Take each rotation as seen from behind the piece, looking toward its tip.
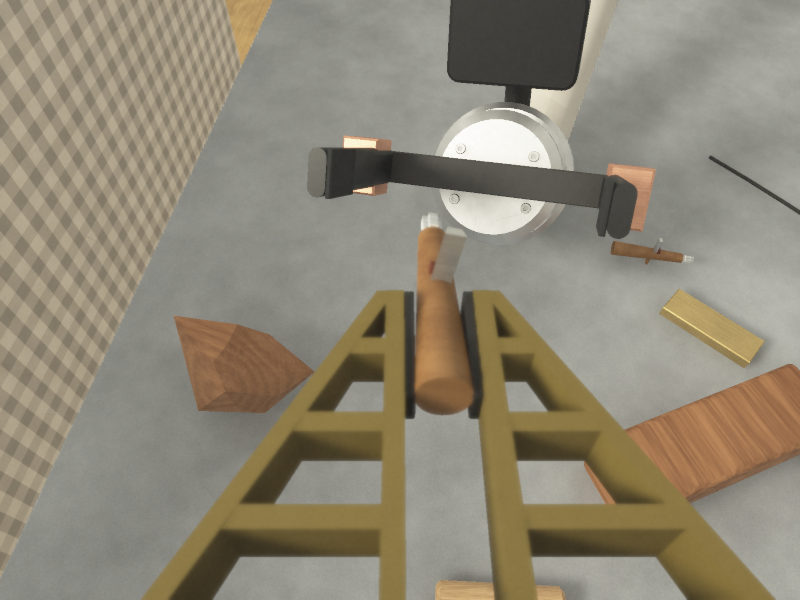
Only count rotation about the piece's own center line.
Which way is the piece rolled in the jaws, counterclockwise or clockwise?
Clockwise
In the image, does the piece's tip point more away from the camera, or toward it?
Away
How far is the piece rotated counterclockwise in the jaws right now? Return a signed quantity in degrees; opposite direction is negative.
-12
